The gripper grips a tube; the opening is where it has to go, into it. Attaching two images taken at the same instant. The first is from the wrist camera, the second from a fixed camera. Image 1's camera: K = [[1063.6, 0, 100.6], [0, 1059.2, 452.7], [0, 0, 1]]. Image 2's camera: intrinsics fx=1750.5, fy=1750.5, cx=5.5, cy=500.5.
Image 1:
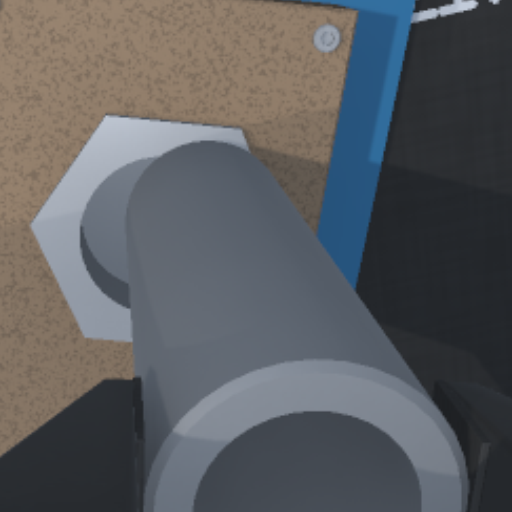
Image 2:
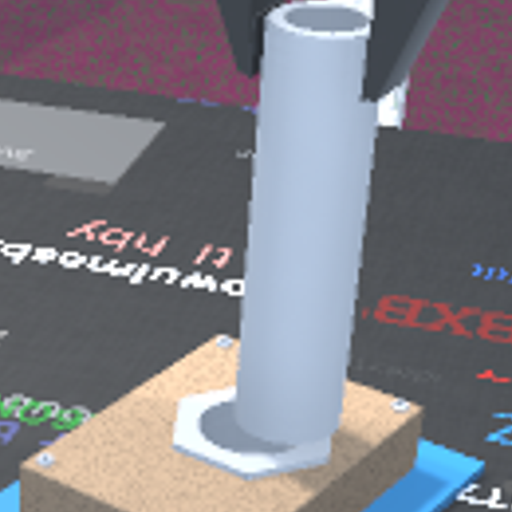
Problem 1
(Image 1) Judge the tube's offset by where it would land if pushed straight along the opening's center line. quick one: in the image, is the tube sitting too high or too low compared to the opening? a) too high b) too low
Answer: a

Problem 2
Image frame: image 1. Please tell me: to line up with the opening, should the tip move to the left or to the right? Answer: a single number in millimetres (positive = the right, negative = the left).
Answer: -9

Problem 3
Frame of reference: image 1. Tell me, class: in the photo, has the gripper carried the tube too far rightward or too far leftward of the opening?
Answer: It has carried it too far rightward.

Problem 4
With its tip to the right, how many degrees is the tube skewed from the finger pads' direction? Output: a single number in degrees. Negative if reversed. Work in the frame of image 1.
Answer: -1

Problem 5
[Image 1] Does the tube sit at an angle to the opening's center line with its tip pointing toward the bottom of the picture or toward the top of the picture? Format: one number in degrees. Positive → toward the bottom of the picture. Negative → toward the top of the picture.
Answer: 0
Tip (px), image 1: (204, 221)
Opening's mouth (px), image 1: (159, 238)
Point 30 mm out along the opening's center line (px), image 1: (166, 279)
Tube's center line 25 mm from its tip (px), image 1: (215, 254)
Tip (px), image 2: (286, 416)
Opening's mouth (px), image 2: (253, 426)
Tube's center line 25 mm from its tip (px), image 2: (294, 344)
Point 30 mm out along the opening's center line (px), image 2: (260, 340)
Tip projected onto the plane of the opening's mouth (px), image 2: (285, 428)
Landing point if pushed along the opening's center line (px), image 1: (203, 216)

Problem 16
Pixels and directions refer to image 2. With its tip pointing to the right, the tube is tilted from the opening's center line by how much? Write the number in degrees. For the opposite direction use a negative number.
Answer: 0

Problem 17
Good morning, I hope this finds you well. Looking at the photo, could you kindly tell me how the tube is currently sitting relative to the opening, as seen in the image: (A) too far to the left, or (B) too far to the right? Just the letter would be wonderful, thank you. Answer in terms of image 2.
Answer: B

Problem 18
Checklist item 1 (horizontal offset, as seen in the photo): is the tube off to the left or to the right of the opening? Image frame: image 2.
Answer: Right
